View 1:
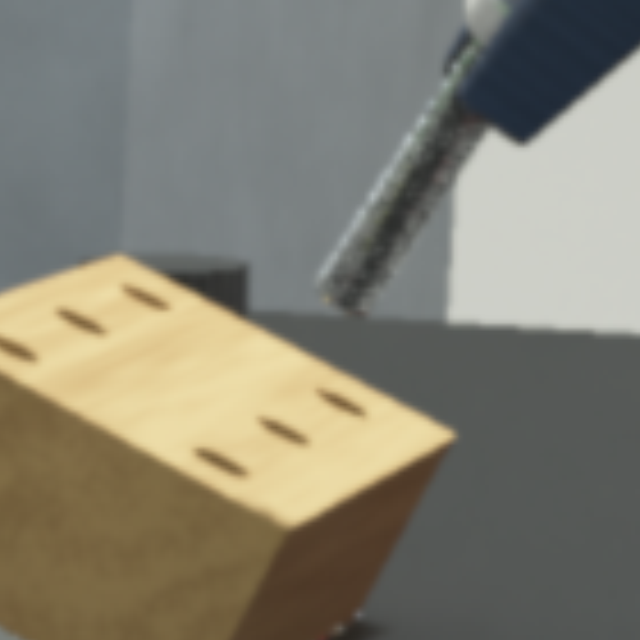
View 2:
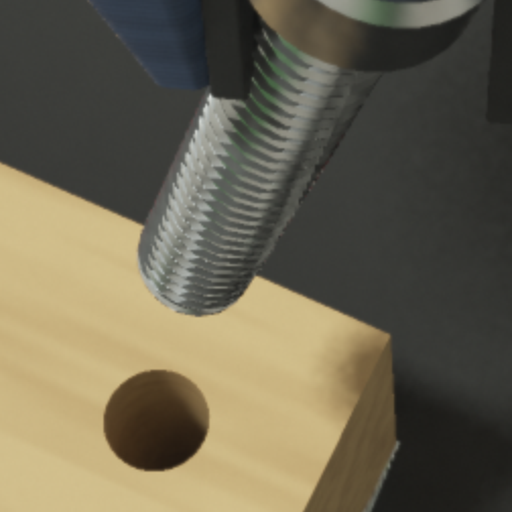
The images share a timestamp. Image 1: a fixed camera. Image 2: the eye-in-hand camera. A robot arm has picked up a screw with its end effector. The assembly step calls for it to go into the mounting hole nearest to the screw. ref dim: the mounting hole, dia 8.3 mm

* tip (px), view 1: (342, 297)
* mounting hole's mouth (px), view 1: (221, 462)
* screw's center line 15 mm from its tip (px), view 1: (401, 206)
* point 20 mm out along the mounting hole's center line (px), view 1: (292, 327)
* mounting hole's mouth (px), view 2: (156, 420)
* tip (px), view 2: (194, 261)
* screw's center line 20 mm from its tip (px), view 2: (260, 138)
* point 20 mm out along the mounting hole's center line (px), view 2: (121, 334)
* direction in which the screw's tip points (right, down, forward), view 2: [-0.27, 0.33, 0.91]
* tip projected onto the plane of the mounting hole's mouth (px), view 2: (230, 389)
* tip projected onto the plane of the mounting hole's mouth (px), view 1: (244, 483)
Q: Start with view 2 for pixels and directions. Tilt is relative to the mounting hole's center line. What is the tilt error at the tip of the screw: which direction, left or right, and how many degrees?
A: Left, 15.8°
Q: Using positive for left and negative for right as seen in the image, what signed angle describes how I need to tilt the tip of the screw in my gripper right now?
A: -15.8°
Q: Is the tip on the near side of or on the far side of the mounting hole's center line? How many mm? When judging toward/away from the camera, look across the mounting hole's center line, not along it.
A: 0.4 mm to the far side
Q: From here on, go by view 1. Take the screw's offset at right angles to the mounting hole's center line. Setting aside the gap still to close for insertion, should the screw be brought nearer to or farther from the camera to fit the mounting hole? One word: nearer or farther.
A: farther
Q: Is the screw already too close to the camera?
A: Yes
